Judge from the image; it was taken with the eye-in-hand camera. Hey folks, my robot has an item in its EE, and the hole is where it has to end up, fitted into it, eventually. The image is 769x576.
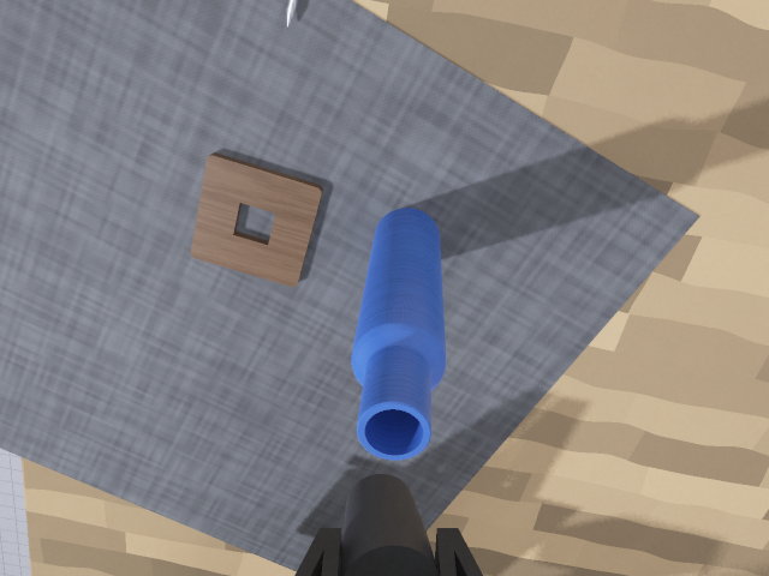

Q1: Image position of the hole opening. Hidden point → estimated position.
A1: (393, 432)

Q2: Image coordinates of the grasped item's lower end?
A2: (380, 505)

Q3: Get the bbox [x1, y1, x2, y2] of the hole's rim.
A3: [364, 409, 423, 455]

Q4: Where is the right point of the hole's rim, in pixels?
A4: (423, 435)

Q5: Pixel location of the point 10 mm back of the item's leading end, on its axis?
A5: (384, 537)

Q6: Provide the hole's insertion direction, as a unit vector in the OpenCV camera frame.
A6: [0.05, -0.46, 0.89]

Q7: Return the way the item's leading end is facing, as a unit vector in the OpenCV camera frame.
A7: [-0.08, -0.19, 0.98]

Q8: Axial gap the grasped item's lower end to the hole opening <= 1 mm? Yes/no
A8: no

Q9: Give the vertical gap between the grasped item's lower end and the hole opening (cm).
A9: 3.5

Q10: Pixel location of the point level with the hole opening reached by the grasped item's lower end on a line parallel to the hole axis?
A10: (389, 387)

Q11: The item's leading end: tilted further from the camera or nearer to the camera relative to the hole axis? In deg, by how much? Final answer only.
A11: 17.1° further

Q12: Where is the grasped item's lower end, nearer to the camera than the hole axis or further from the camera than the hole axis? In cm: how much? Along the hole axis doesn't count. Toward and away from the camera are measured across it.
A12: 1.3 cm nearer

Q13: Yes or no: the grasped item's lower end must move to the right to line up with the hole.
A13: yes

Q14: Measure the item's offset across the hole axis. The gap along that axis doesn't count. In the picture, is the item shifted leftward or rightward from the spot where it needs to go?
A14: It's shifted leftward.

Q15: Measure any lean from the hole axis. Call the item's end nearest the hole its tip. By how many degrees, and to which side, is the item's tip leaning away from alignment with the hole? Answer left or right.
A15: 6.6 degrees, left
